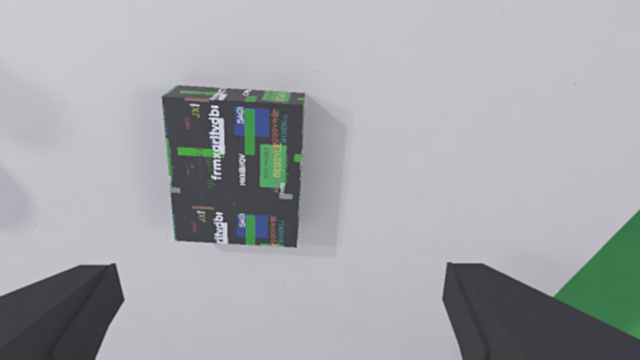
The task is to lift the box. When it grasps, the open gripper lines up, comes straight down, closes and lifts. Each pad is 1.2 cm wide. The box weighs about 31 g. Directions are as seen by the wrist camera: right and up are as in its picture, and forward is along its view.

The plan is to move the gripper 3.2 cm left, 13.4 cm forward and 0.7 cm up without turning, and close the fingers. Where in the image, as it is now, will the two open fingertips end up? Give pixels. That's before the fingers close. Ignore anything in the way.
(170, 214) and (320, 213)

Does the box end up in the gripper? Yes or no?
Yes
